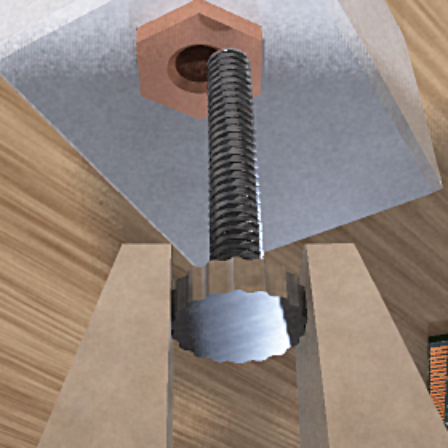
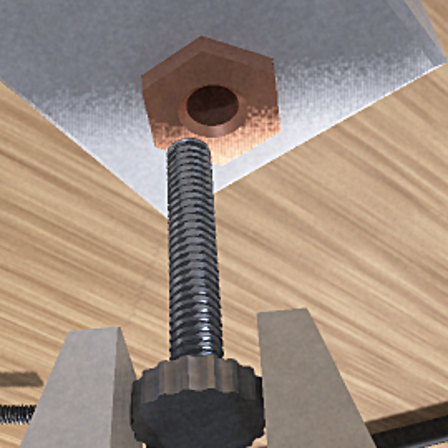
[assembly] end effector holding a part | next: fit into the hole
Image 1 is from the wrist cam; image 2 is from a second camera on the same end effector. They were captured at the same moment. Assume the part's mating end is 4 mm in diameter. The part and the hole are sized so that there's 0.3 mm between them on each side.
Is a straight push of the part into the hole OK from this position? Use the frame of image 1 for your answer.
Not yet. Shift the part 2.6 mm left and 2.5 mm to the far side. Then guide it straight in.
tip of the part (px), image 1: x=228, y=63
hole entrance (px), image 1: x=199, y=69
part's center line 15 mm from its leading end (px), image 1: x=233, y=190
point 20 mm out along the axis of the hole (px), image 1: x=200, y=238
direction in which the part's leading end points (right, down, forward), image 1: [0.00, -0.79, 0.62]
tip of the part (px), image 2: x=188, y=153
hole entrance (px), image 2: x=213, y=111
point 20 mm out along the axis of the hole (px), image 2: x=225, y=287
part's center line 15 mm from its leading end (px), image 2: x=194, y=283
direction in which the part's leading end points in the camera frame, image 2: [0.00, -0.79, 0.62]
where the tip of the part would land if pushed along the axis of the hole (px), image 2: x=188, y=136
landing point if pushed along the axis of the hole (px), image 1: x=228, y=47
